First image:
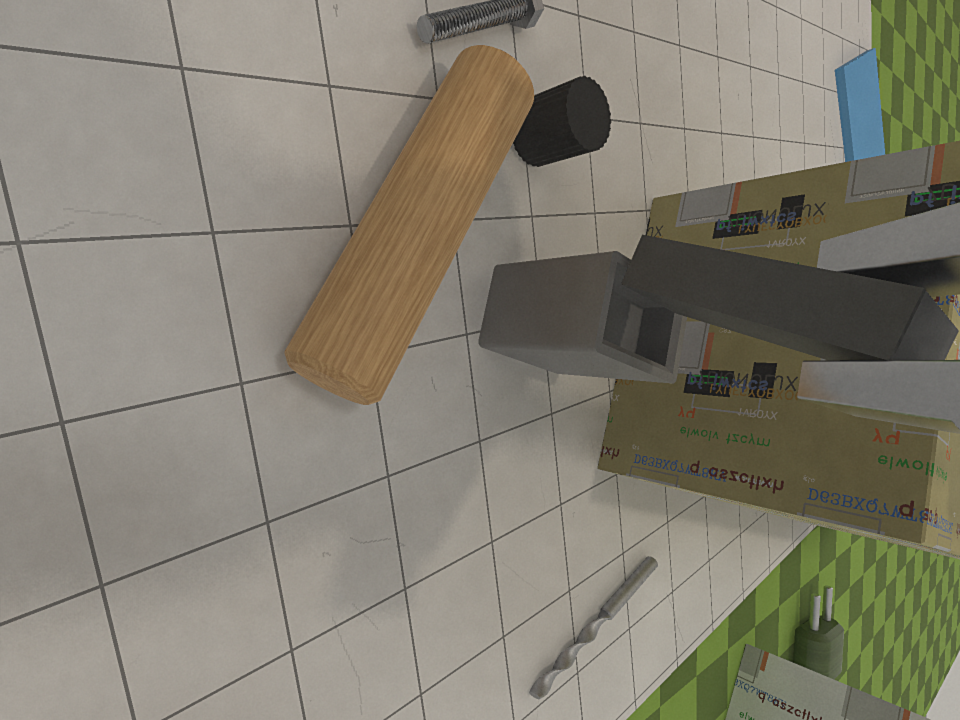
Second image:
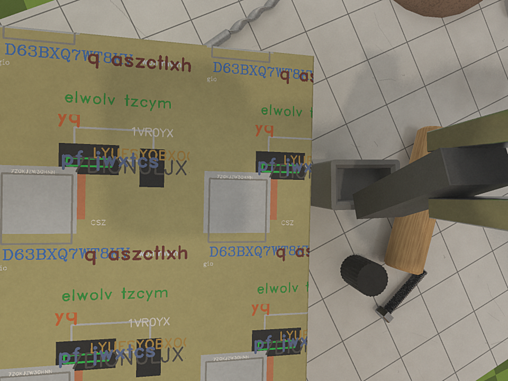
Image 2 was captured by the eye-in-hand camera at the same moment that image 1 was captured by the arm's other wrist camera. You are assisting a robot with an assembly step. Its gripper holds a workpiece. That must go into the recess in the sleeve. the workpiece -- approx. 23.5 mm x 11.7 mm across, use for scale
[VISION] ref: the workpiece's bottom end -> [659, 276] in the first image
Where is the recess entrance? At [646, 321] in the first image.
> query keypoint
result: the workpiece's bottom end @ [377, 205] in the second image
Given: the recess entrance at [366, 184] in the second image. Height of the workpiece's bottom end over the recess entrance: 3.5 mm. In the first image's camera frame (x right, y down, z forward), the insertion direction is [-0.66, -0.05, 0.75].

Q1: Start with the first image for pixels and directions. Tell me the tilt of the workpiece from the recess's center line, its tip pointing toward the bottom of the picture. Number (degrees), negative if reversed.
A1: -15

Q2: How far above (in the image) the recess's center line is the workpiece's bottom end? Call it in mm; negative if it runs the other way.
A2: 10.6

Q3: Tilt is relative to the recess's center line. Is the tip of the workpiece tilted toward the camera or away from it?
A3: away

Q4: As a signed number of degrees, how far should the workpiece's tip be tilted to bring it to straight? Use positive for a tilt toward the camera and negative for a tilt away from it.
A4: +6°
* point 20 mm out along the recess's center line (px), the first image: [728, 321]
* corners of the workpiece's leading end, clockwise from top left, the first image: [641, 234], [694, 269], [675, 313], [619, 283]
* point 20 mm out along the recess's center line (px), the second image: [392, 184]
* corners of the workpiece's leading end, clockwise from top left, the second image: [352, 194], [397, 193], [402, 217], [356, 219]
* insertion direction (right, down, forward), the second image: [-0.17, -0.01, 0.99]
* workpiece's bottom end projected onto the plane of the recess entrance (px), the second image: [373, 205]
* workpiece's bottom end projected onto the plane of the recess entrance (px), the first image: [646, 277]

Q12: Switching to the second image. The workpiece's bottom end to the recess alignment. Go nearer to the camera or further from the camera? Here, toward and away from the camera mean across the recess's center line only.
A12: nearer
